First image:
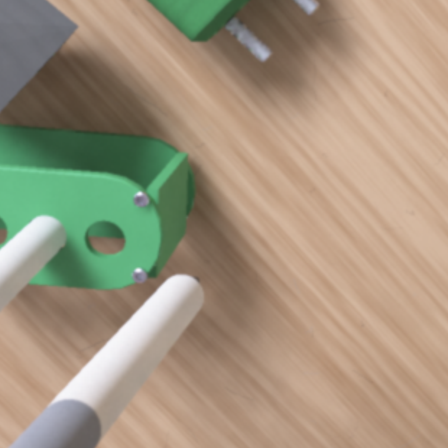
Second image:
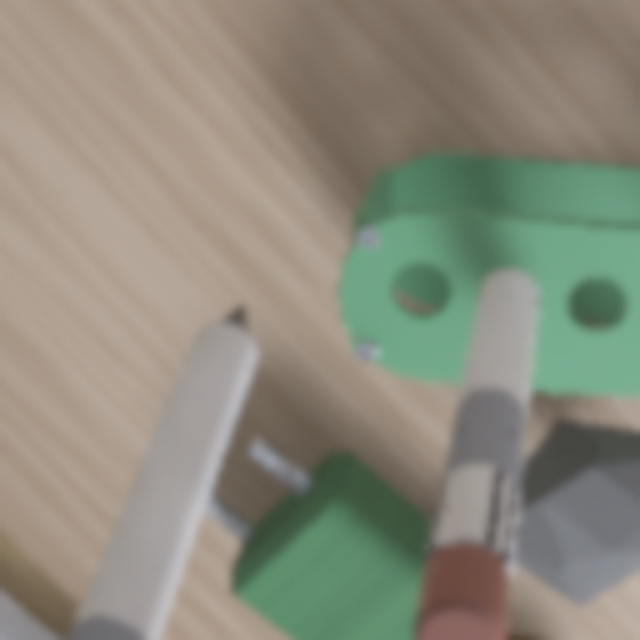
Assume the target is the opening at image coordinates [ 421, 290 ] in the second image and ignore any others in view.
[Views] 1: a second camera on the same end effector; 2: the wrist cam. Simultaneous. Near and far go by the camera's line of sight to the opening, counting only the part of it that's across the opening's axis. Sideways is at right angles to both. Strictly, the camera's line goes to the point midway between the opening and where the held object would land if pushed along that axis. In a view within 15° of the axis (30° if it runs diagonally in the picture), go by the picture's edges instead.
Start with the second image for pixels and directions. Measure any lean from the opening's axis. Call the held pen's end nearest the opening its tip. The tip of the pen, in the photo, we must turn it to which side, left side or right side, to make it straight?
right
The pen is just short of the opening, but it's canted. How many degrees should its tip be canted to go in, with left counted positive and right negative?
-4°
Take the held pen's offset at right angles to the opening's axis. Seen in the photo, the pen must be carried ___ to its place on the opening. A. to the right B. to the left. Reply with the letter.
A
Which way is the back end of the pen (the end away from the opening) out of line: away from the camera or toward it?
Away from the camera
